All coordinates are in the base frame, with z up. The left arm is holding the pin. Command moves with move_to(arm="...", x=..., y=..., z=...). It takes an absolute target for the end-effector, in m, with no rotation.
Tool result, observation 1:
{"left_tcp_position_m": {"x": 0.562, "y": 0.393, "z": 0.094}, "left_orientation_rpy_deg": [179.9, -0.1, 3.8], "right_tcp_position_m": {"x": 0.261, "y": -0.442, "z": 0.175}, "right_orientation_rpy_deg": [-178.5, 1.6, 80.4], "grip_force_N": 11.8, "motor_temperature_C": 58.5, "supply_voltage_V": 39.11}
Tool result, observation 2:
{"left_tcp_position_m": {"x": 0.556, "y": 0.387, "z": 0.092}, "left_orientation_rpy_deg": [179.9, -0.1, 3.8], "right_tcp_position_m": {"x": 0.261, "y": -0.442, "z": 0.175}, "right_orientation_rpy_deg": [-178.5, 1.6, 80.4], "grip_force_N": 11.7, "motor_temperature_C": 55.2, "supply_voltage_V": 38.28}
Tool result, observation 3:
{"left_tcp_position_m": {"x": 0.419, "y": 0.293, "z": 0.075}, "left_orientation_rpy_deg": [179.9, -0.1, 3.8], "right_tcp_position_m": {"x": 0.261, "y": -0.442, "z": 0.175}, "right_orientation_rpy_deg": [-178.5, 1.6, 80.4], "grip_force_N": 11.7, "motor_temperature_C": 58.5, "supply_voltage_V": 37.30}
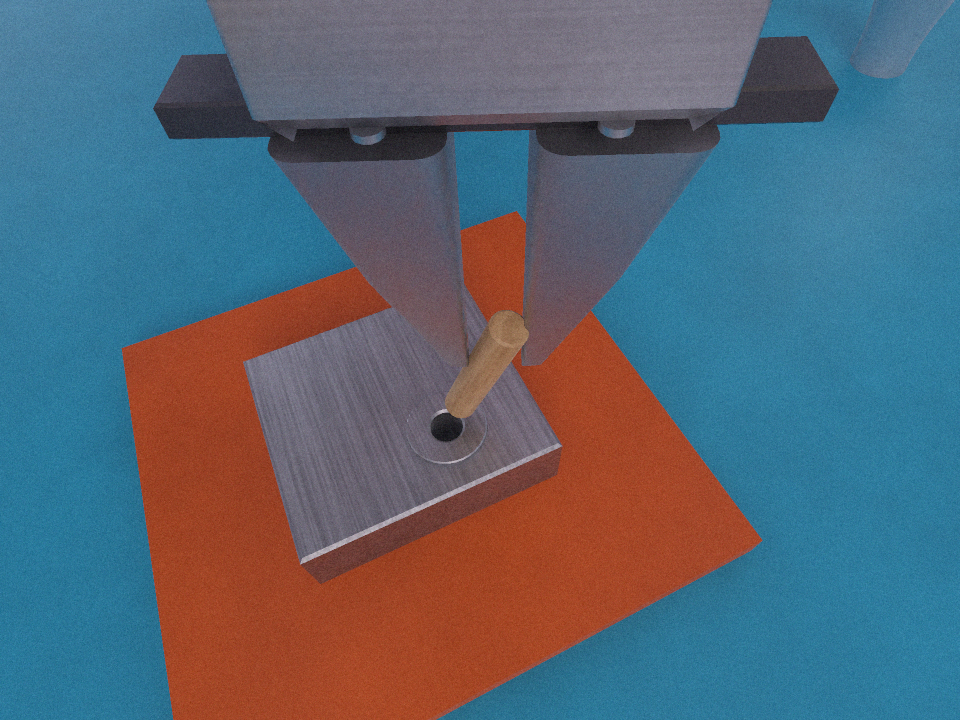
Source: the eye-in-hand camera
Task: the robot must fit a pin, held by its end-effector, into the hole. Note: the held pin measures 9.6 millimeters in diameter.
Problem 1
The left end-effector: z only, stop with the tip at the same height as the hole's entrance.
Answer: move_to(arm="left", x=0.419, y=0.293, z=0.067)

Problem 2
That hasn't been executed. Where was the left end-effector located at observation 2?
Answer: {"x": 0.556, "y": 0.387, "z": 0.092}
